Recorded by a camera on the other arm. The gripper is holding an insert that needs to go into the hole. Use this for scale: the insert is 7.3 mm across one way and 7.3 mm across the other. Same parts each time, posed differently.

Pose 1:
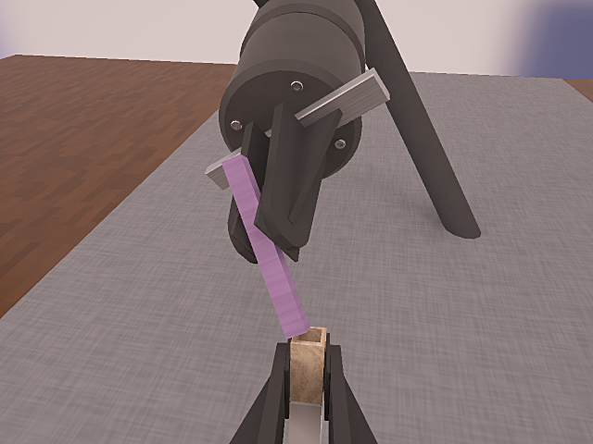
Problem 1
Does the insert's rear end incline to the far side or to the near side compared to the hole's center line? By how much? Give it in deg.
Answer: 21 degrees to the far side
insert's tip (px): [298, 333]
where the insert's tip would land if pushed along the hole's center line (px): [298, 340]
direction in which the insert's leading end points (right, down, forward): [0.35, 0.93, -0.08]

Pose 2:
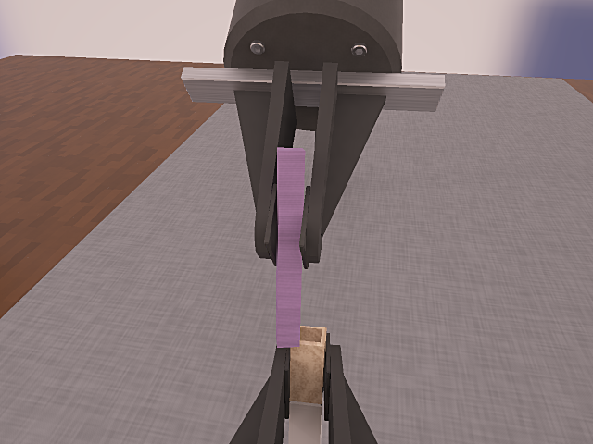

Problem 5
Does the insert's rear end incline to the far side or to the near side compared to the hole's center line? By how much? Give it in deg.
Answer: 0 degrees
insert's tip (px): [287, 340]
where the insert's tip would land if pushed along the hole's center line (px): [287, 342]
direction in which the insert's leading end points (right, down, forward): [-0.02, 0.96, 0.29]

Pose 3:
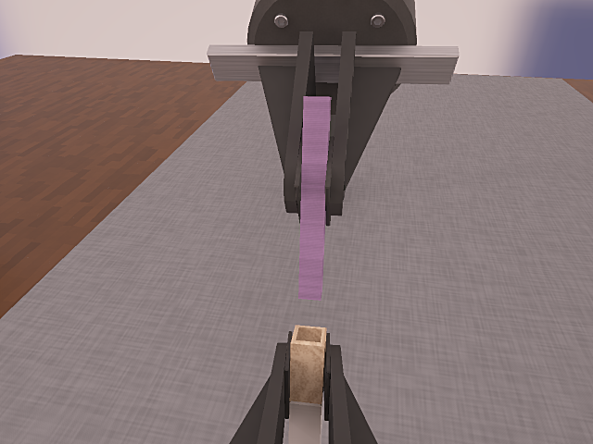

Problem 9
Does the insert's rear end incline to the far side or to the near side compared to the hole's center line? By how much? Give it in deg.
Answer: 0 degrees
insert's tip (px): [310, 294]
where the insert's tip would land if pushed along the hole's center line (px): [309, 334]
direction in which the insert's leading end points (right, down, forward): [-0.02, 0.96, 0.29]

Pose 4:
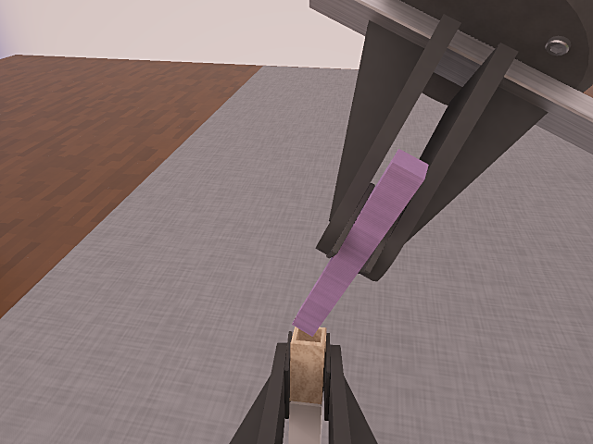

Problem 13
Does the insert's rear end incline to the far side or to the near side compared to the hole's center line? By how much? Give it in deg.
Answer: 25 degrees to the near side
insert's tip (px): [306, 321]
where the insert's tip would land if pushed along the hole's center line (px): [305, 352]
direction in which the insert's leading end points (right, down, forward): [-0.34, 0.69, 0.64]

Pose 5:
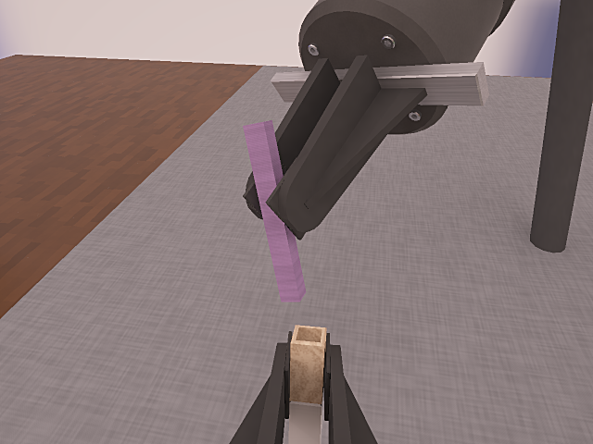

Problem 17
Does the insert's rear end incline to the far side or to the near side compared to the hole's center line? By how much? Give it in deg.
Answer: 1 degree to the far side
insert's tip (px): [293, 297]
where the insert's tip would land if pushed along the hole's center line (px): [293, 317]
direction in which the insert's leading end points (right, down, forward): [0.18, 0.95, 0.26]

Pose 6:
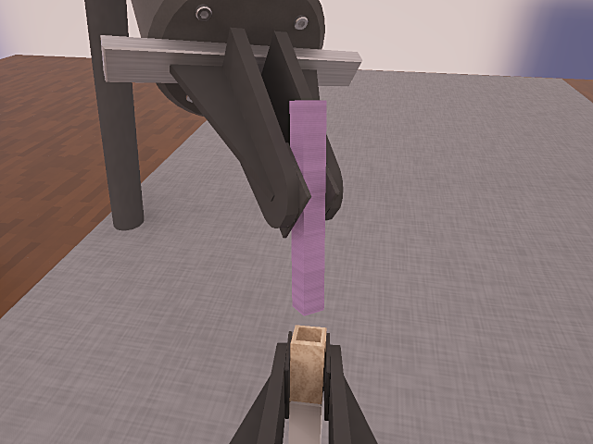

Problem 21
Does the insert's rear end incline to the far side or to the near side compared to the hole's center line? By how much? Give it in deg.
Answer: 0 degrees
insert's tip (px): [307, 308]
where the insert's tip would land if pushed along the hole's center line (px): [306, 346]
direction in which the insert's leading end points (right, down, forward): [0.01, 0.96, 0.29]

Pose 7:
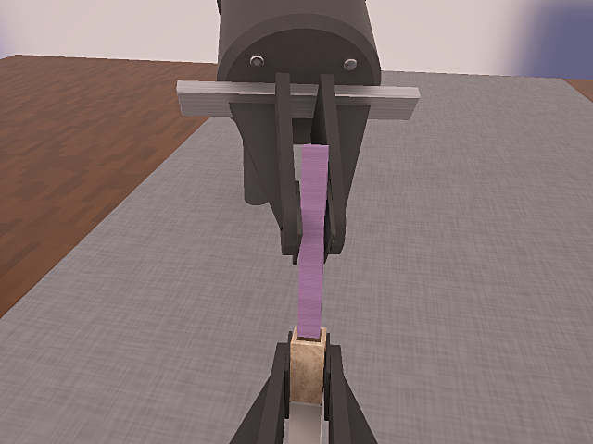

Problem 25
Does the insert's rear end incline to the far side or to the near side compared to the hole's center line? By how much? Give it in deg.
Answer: 0 degrees
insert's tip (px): [309, 331]
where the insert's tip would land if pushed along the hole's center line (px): [309, 334]
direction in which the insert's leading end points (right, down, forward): [-0.02, 0.96, 0.29]

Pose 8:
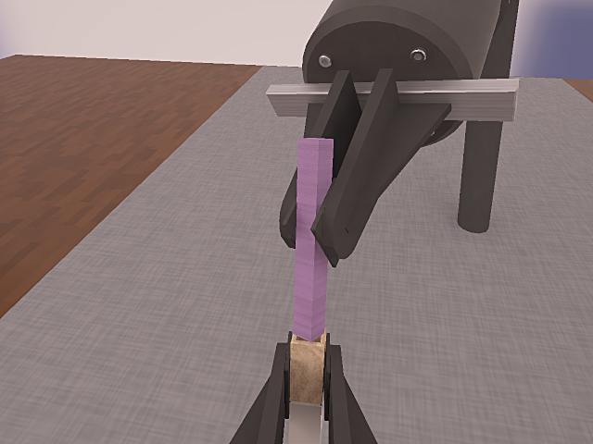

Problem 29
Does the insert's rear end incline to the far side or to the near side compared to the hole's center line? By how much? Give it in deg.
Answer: 2 degrees to the far side
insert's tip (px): [308, 333]
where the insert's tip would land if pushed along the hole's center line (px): [308, 343]
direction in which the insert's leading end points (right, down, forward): [-0.03, 0.97, 0.25]
